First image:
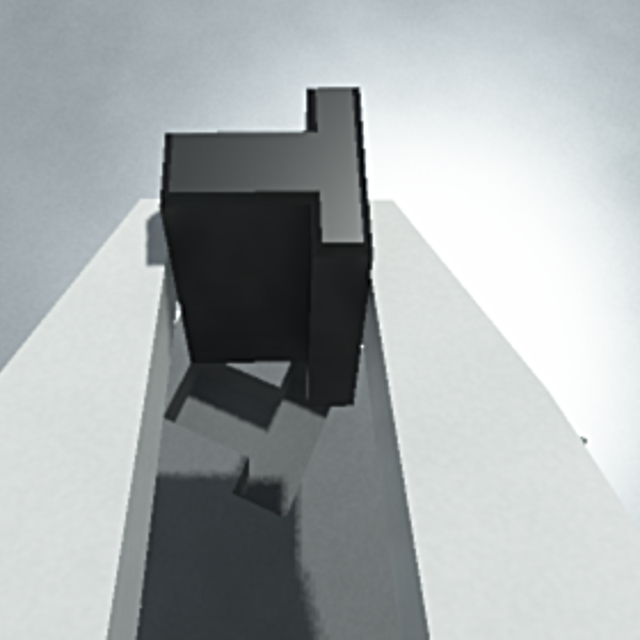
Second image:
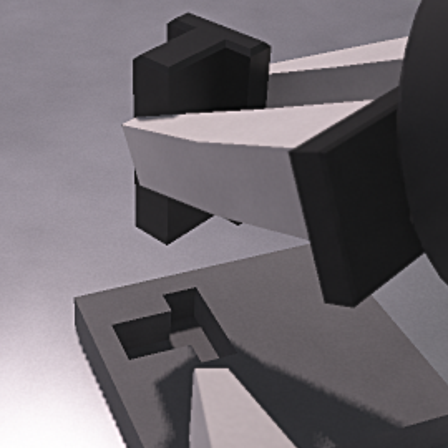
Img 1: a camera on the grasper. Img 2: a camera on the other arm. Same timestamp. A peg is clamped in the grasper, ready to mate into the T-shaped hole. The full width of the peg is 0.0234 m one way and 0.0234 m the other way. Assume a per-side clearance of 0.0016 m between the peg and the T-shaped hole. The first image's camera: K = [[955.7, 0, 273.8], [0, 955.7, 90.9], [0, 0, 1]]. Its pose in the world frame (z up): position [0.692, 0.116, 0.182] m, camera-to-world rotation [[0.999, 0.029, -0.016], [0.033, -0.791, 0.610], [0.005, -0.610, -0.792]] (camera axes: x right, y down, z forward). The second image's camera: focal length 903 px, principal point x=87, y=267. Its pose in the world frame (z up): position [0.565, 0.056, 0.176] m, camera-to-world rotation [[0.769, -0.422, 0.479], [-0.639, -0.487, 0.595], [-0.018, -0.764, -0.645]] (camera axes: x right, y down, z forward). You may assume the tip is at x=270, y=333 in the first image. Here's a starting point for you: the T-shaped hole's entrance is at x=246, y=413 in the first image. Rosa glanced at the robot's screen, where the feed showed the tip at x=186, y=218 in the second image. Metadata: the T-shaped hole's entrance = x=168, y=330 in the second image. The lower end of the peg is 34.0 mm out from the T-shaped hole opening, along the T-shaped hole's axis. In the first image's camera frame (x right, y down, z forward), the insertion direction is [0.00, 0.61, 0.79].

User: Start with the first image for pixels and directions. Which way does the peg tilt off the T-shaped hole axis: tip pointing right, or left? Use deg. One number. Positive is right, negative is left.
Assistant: 1.0

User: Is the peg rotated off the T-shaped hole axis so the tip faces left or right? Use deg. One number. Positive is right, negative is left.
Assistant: 1.0

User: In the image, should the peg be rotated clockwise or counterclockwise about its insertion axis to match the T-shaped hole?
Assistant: clockwise

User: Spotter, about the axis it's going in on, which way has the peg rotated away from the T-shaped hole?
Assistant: Counterclockwise

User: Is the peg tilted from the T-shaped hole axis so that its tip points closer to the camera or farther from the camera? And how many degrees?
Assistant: closer, 1.5 degrees

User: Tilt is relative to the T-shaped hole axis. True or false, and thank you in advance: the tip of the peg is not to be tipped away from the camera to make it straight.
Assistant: False
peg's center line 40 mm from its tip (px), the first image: x=265, y=185
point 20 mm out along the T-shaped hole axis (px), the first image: x=244, y=370
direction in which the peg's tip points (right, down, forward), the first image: [0.01, 0.63, 0.78]
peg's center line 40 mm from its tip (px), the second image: x=189, y=64
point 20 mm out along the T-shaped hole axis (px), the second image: x=171, y=271
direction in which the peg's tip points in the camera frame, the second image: [0.05, 0.77, 0.64]
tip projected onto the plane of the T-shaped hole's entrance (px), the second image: x=179, y=322
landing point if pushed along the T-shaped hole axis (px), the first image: x=270, y=411

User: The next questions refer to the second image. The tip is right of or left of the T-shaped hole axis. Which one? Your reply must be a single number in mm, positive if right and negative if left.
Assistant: 2.6
